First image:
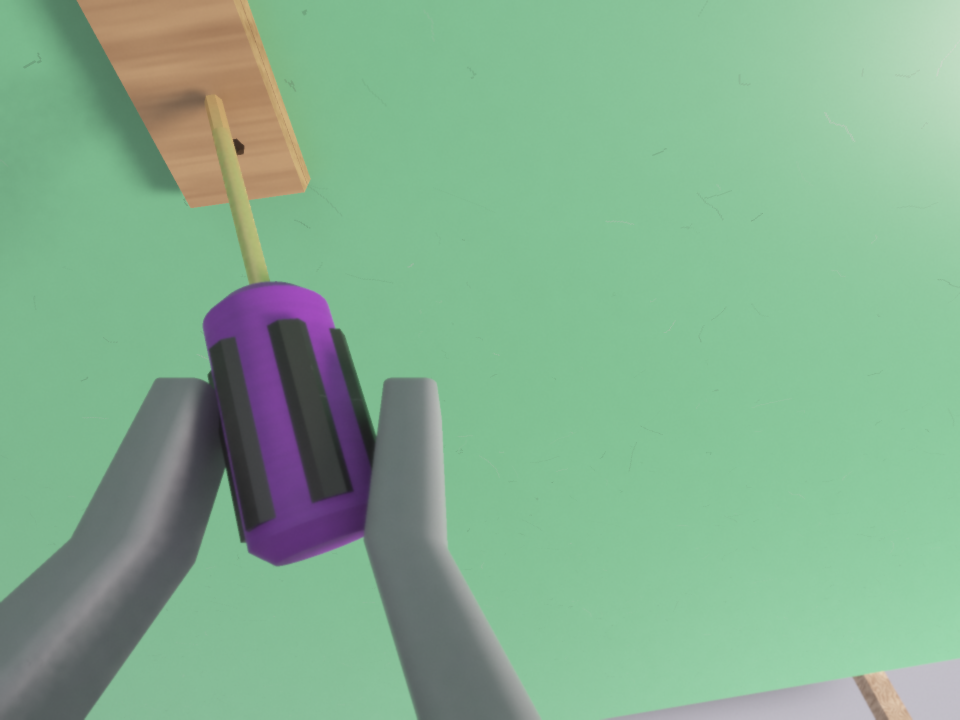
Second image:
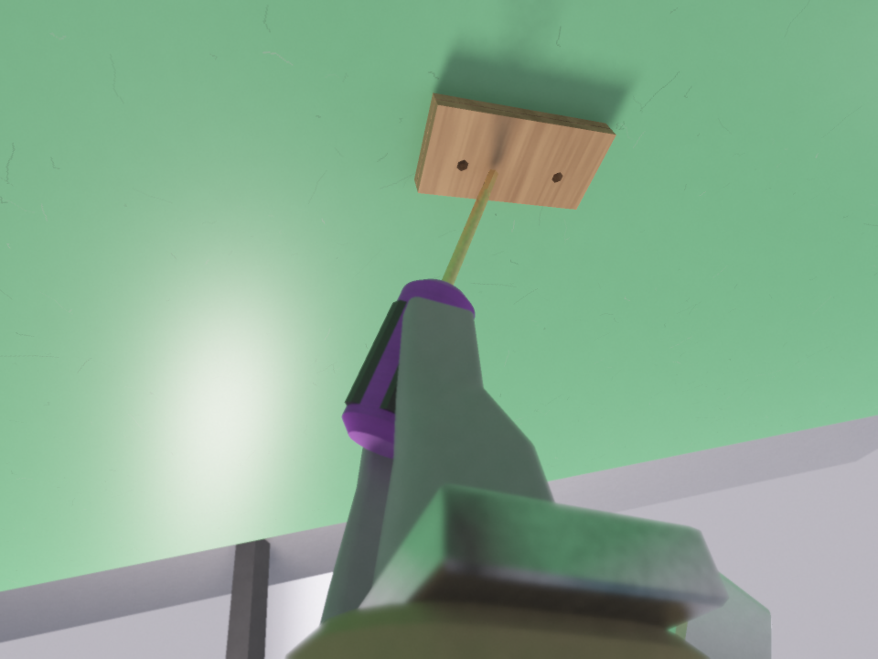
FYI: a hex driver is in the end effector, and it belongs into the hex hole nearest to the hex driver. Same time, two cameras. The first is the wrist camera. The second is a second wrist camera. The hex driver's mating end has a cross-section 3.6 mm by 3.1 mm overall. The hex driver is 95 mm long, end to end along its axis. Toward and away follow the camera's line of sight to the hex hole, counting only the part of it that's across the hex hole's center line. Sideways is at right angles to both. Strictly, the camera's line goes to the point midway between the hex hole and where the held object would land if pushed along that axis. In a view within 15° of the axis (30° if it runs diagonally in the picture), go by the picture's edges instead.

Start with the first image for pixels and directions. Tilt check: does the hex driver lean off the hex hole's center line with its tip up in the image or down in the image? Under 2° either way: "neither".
up

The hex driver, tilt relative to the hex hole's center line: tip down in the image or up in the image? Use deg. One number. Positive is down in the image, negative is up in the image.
-25

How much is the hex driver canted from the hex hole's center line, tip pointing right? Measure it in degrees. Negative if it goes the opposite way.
-17

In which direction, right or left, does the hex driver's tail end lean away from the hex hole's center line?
right

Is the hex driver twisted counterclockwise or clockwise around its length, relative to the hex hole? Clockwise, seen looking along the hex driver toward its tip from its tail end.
clockwise

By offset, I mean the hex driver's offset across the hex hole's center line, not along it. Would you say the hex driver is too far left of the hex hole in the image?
Yes

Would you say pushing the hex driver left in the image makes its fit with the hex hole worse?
Yes

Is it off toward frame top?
Yes

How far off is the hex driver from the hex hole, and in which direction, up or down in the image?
10 mm up
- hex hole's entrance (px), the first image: x=235, y=147
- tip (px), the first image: x=213, y=100
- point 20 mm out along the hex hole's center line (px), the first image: x=206, y=182
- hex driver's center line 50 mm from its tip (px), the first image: x=262, y=294
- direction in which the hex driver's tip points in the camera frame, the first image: [-0.36, -0.87, 0.33]
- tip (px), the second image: x=493, y=173
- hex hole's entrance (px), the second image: x=462, y=165
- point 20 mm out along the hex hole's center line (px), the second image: x=477, y=201
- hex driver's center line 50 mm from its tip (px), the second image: x=444, y=290
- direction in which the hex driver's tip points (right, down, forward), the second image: [0.33, -0.81, 0.49]
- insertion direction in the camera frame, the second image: [-0.19, -0.76, 0.63]
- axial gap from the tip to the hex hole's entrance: 2 mm
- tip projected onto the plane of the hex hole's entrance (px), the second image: x=491, y=170
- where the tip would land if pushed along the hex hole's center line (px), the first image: x=215, y=98
